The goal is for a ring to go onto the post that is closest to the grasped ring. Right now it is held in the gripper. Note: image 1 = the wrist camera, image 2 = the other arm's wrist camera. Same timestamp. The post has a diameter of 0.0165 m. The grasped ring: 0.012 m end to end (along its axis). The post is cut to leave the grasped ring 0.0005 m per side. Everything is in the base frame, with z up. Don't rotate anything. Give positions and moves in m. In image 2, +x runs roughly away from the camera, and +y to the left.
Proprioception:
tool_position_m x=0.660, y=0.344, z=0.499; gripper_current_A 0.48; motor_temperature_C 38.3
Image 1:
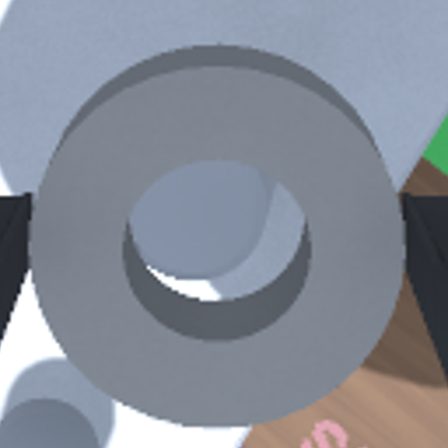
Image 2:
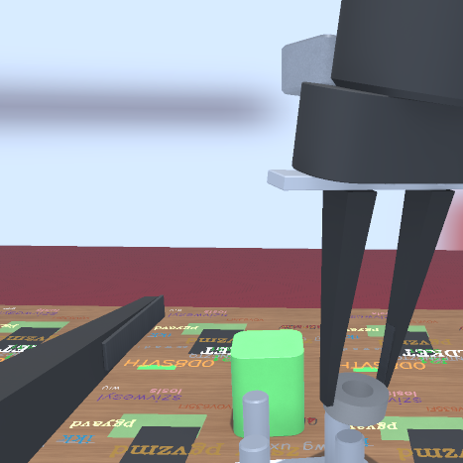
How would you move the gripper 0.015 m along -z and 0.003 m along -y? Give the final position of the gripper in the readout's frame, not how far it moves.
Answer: x=0.660, y=0.341, z=0.484
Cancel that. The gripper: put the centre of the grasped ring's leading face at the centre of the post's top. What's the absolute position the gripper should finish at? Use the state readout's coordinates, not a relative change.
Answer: x=0.657, y=0.347, z=0.484
